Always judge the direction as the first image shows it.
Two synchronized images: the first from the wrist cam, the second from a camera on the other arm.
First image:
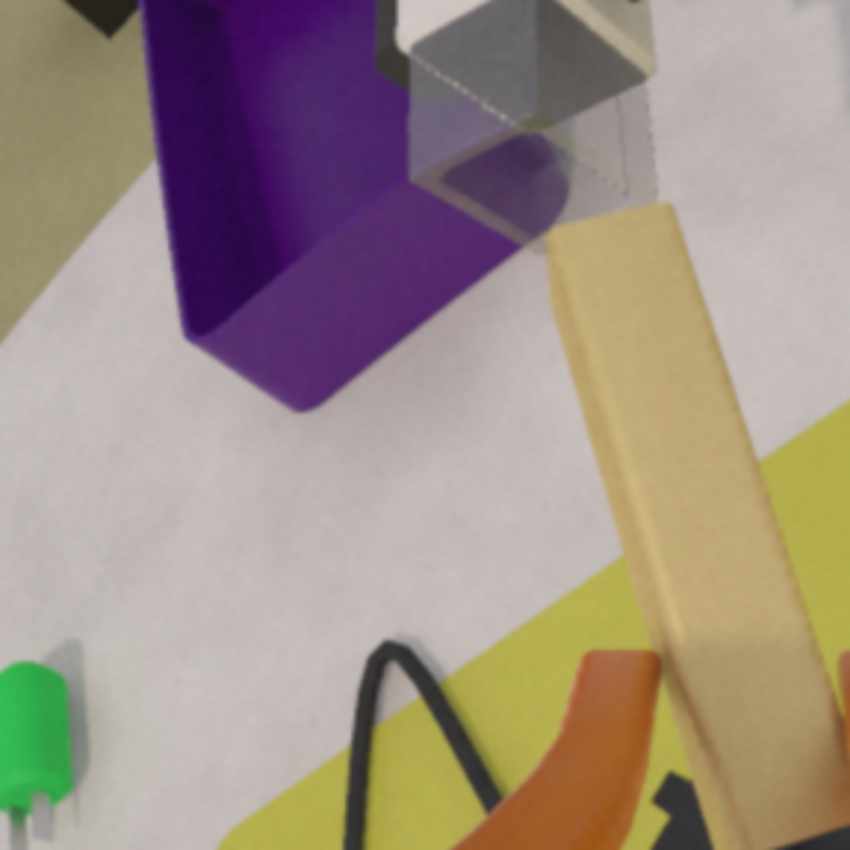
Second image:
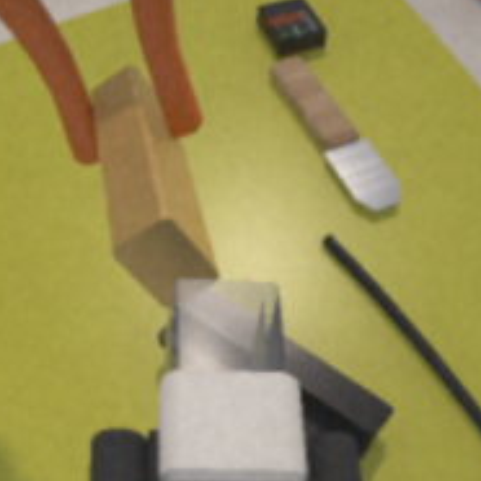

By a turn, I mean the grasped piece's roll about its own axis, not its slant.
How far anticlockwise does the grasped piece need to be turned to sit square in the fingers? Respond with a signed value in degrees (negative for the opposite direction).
7
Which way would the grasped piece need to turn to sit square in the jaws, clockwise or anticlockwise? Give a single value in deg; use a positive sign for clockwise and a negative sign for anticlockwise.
-7
